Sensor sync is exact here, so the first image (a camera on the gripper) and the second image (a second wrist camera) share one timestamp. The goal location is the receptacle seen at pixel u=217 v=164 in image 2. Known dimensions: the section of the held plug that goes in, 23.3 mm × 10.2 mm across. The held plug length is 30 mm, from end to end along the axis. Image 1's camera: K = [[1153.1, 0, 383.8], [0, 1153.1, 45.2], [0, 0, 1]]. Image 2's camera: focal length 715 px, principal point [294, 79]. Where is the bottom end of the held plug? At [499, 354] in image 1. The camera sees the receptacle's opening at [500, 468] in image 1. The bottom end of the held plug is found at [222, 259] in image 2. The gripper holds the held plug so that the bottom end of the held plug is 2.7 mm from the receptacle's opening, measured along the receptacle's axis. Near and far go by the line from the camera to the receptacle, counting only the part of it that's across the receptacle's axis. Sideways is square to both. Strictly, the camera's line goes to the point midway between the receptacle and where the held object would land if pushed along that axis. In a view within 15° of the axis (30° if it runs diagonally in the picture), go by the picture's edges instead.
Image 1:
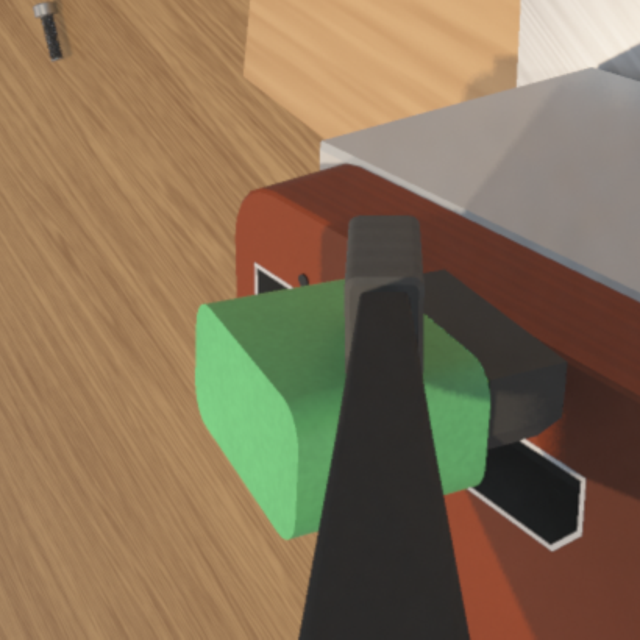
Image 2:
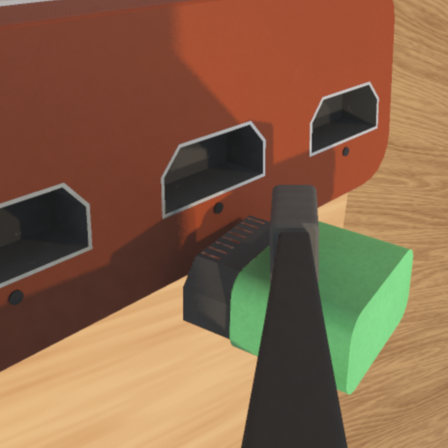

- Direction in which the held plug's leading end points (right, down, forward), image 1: [0.88, -0.06, 0.47]
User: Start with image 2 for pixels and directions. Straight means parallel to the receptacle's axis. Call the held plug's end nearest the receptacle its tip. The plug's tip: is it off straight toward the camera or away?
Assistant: Toward, by 11°.
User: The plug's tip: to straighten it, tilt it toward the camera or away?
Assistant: Away, by 11°.
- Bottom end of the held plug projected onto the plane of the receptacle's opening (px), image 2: [211, 254]
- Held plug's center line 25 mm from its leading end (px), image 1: [287, 402]
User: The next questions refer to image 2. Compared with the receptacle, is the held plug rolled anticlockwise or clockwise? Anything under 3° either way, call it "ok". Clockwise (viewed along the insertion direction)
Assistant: ok
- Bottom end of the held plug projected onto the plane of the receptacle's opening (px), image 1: [516, 346]
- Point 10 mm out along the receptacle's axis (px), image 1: [435, 504]
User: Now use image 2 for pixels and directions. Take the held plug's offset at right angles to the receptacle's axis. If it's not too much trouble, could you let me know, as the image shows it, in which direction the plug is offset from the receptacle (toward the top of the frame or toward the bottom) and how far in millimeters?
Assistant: Toward the bottom of the frame, 14.7 mm
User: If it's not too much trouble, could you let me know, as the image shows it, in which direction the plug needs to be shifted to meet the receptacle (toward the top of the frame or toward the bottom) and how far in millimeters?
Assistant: Toward the top of the frame, 14.7 mm
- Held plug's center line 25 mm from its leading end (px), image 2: [354, 306]
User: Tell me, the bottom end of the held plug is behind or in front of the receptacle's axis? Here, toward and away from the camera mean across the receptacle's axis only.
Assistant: Behind
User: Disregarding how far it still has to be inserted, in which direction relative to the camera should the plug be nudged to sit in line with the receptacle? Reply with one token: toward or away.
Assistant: toward
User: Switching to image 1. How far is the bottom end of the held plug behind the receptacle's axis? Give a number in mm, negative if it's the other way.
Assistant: -12.7
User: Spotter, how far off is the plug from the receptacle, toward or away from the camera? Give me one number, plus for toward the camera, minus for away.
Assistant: +12.7 mm
